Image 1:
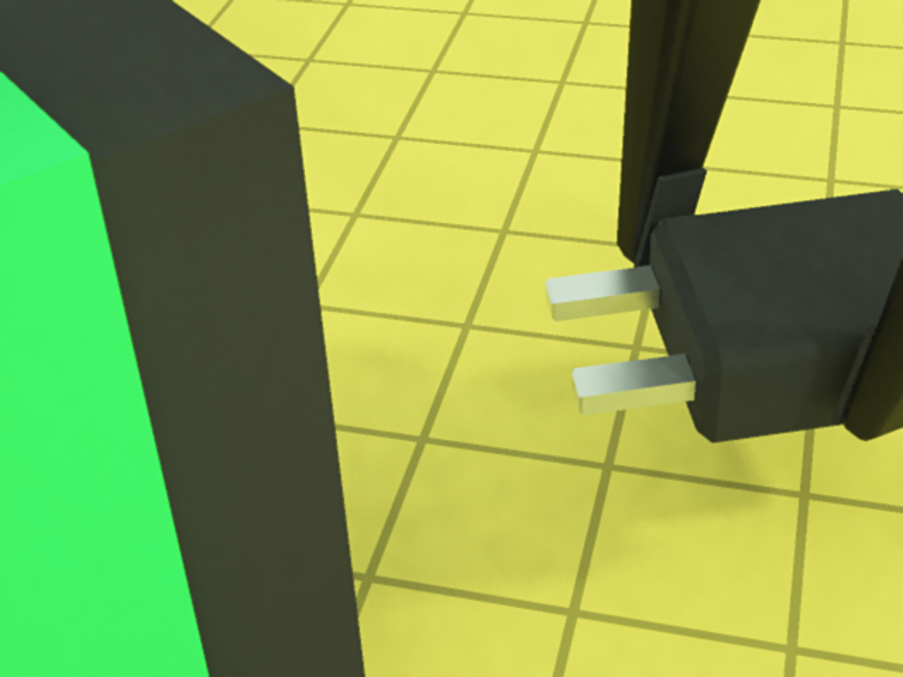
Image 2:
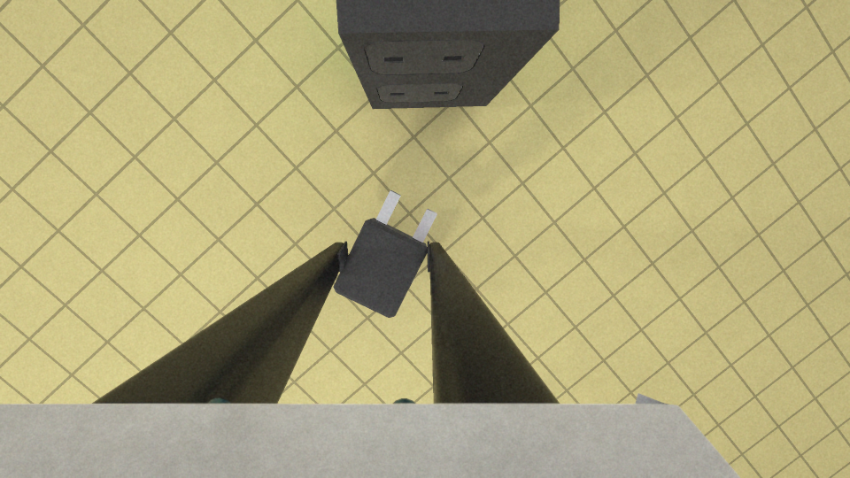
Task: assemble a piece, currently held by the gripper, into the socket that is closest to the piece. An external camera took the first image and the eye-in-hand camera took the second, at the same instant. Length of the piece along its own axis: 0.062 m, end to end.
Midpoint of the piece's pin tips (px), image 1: (561, 344)
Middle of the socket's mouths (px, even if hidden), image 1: (247, 445)
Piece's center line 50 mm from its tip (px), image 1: (867, 303)
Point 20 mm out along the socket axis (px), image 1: (365, 386)
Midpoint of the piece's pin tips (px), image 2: (414, 201)
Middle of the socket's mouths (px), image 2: (419, 93)
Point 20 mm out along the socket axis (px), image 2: (420, 135)
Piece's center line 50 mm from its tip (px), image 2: (374, 282)
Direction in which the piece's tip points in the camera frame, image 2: [0.45, -0.89, -0.08]
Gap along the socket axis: 54 mm
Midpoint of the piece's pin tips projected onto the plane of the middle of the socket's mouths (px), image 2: (409, 97)
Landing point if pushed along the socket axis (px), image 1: (270, 496)

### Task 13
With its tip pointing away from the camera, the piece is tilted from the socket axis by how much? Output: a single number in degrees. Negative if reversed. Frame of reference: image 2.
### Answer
+3

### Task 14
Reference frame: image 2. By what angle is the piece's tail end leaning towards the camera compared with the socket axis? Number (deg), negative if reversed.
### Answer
+3

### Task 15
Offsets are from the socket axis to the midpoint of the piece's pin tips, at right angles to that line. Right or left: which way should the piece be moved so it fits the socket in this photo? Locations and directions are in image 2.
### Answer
right

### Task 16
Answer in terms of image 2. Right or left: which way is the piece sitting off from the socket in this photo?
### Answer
left

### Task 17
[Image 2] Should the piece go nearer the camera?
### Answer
Yes

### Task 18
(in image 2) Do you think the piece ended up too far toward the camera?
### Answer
No

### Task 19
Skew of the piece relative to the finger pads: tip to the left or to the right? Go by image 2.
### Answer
Right

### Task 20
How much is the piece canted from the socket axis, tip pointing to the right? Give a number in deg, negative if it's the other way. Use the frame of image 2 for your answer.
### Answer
+29

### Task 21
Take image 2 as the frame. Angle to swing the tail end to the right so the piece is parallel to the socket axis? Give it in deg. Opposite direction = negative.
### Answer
+29

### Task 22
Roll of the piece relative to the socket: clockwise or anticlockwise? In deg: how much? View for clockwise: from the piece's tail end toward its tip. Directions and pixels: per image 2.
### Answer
Anticlockwise, 3°
